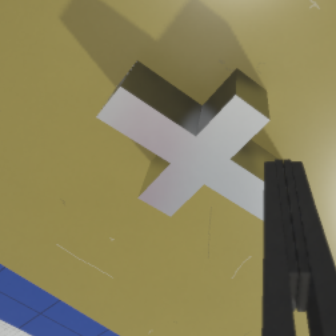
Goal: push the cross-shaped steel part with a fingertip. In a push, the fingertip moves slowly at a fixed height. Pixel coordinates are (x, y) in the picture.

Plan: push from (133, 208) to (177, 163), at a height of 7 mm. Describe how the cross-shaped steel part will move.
It slides along with almost no turn.
